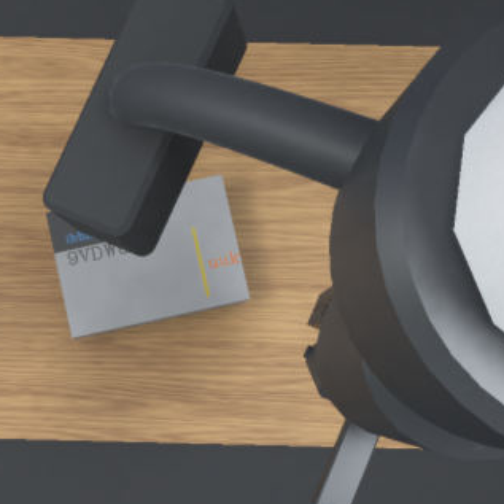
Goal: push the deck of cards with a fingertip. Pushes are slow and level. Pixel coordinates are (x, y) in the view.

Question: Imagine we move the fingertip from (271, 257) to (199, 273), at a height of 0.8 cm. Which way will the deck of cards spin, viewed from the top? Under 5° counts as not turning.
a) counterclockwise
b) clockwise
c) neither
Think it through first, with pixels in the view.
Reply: In the view, it goes mostly left.
The center of mass is at (147, 257).
The push's line passes below the center of mass.
Pushing left, below the center of mass, turns it clockwise.
Answer: b
